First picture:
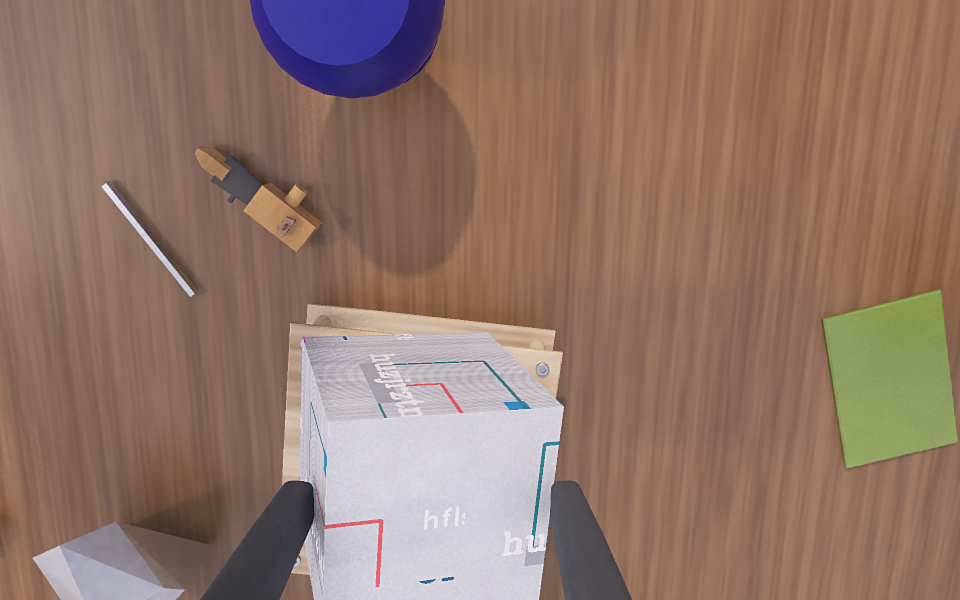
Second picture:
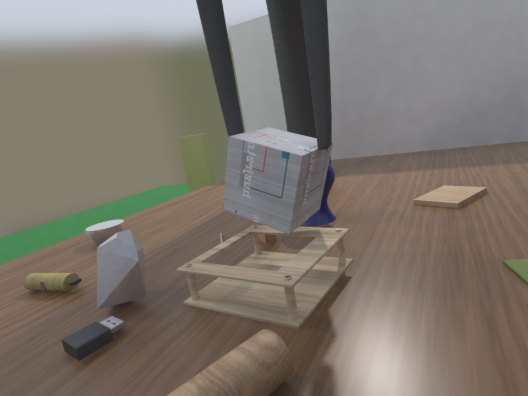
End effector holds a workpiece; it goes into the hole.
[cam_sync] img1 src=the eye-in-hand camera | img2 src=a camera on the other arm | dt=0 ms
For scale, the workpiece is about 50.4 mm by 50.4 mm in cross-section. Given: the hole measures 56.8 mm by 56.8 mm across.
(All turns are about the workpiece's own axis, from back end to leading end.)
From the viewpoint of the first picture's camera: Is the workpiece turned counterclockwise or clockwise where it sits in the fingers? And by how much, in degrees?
clockwise, 5°
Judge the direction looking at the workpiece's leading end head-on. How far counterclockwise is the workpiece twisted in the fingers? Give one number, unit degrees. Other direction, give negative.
5
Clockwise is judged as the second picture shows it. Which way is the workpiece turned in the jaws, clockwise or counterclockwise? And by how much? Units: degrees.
clockwise, 5°
